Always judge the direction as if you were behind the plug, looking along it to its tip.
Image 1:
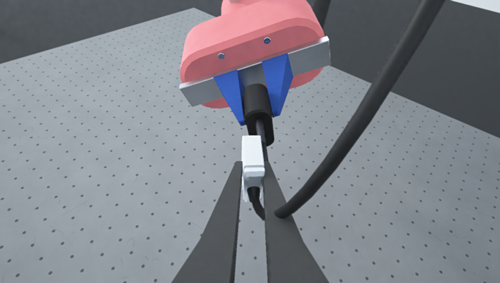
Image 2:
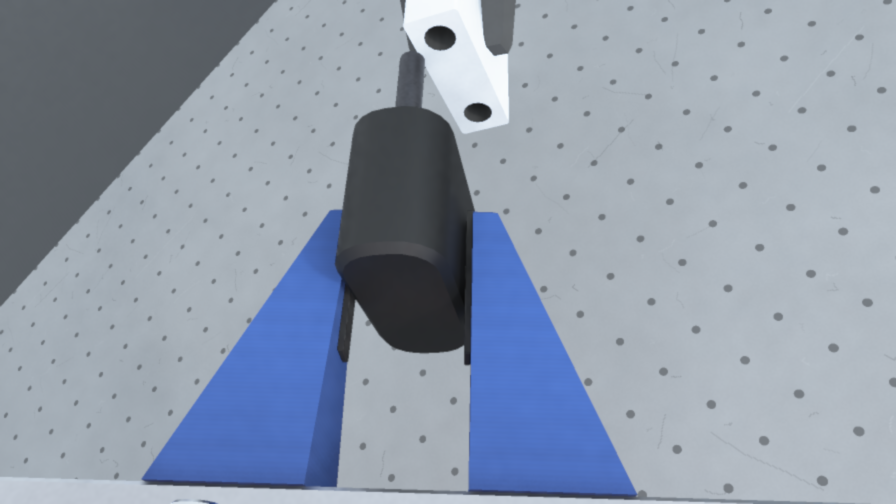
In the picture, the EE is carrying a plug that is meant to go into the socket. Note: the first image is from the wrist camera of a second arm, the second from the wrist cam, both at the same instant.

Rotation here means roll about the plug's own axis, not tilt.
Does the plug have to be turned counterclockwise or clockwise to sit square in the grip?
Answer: Clockwise
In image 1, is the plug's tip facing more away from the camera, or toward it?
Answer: Toward
